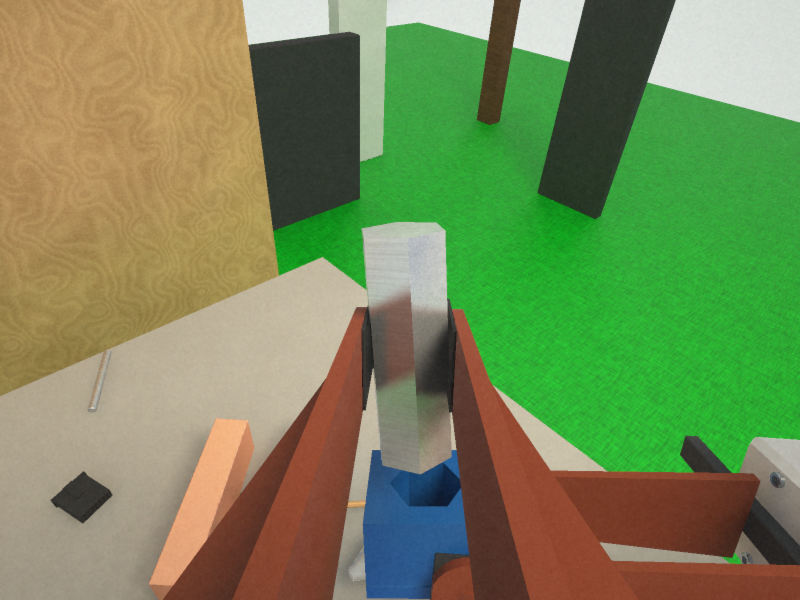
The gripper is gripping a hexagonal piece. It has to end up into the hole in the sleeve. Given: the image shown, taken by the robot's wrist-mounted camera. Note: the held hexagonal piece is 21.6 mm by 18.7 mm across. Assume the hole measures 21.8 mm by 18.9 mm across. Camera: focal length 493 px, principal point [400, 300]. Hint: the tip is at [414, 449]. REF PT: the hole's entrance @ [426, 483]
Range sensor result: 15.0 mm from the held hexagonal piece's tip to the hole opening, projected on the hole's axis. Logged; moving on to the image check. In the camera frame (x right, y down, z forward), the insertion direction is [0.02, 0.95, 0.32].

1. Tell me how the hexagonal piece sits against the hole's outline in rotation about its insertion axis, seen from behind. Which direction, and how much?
Clockwise, 22 degrees
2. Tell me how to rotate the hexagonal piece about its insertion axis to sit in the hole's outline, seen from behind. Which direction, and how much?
Counterclockwise, 22 degrees
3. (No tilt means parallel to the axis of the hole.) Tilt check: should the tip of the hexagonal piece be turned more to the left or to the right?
left
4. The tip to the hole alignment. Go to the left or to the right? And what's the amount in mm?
right, 3.5 mm
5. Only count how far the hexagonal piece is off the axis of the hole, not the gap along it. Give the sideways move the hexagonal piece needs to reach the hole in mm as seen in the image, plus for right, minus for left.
+3.5 mm
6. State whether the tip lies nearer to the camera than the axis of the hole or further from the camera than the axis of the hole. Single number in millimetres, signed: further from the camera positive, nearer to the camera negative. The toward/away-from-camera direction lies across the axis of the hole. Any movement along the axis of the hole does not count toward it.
-4.3
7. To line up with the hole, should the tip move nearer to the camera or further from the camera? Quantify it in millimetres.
further, 4.3 mm
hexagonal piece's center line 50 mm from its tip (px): [404, 275]
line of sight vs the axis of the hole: 51°
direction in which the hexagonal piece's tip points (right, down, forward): [0.06, 0.94, 0.32]
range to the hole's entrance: 15.5 cm
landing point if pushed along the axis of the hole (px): [414, 493]
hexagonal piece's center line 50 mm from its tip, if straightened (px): [412, 275]
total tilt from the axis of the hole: 2°
